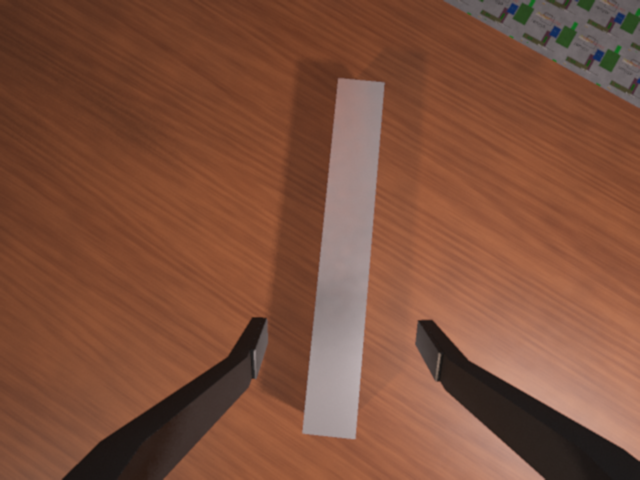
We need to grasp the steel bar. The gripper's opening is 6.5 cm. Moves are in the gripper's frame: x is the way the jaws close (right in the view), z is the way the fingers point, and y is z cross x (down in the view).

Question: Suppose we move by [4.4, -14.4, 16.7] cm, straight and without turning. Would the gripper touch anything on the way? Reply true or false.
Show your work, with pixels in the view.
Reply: Path of the gripper's tip: [341, 330] to [382, 86]
Height above the table: 11.6 cm to 0.9 cm
After 18.1 cm, a finger hits the steel bar at [334, 119].
Answer: true

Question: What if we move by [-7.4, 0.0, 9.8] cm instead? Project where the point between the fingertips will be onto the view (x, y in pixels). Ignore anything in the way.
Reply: [238, 259]

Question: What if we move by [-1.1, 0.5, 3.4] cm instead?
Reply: [317, 303]
